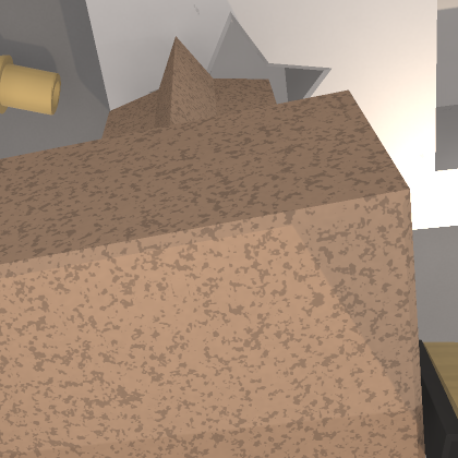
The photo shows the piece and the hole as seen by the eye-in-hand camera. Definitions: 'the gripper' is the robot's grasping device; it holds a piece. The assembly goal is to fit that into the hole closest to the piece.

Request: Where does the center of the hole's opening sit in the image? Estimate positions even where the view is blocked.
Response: [242, 109]

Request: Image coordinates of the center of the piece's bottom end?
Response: [193, 118]

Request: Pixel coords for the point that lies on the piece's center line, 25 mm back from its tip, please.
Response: [194, 158]

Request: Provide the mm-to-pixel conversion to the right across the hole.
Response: 4.2

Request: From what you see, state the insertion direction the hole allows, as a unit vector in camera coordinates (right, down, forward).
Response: [0.07, -0.53, 0.85]

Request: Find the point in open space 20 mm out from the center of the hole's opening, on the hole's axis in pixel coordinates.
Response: [240, 140]

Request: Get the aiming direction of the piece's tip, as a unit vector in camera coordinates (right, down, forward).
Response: [-0.01, -0.52, 0.86]

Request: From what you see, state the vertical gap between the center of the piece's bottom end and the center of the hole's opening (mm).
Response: 1.5

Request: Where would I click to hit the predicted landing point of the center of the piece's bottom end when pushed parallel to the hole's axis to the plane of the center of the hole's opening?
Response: [194, 116]

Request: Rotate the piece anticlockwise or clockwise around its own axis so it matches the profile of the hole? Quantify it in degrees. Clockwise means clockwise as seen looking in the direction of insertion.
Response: 3 degrees clockwise

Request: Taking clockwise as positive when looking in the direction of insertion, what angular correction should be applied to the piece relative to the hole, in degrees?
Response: 3°

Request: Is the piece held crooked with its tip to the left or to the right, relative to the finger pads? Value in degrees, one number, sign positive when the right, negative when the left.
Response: 0

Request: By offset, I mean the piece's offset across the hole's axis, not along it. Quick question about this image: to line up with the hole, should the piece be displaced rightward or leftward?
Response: It should be displaced rightward.

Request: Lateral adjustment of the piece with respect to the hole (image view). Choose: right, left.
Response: Right

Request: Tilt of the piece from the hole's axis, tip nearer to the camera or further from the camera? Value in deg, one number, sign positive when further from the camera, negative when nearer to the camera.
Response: 1

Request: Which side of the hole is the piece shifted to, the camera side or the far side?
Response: The far side, 3.4 mm.

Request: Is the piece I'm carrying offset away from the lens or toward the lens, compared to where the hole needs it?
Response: It's offset away from the lens.
